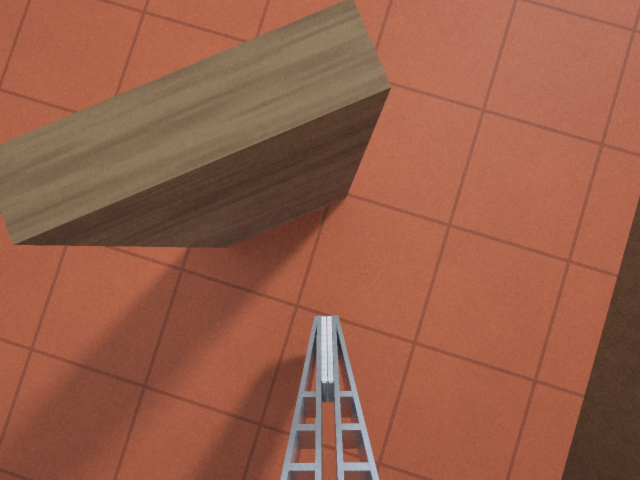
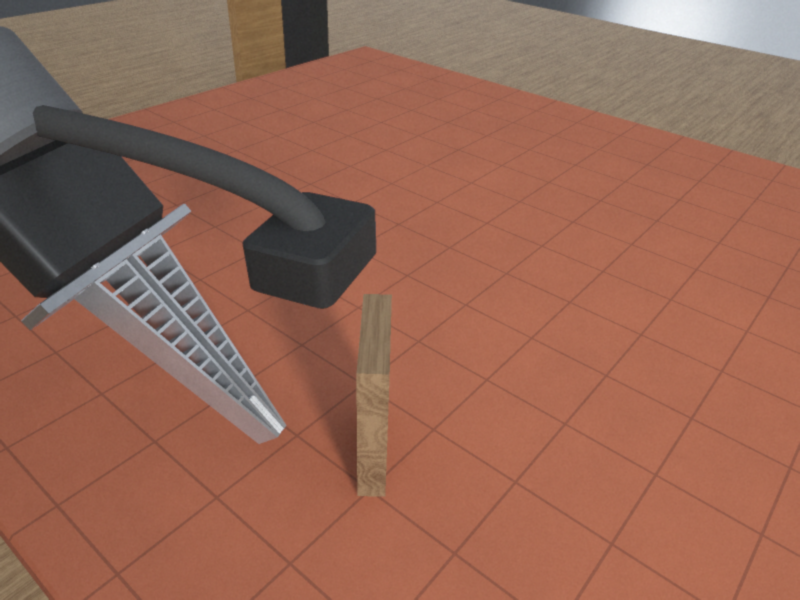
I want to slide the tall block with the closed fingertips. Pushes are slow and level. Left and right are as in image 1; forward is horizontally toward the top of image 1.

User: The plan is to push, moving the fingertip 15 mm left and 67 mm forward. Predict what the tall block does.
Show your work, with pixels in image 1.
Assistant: The push goes from (326, 328) to (291, 167).
In image 1, it goes mostly up.
The center of mass is at (257, 187). Projected to the push's height, it's at (276, 204).
The push's line passes right of the center of mass.
Pushing up, right of the center of mass, turns it counterclockwise.
Answer: It slides, and turns counterclockwise by about 45° (seen from above).

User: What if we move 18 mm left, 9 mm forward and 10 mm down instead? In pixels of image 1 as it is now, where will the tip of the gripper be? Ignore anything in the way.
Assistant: (286, 301)

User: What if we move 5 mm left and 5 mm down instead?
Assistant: (315, 324)

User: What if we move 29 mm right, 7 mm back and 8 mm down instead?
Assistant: (391, 338)
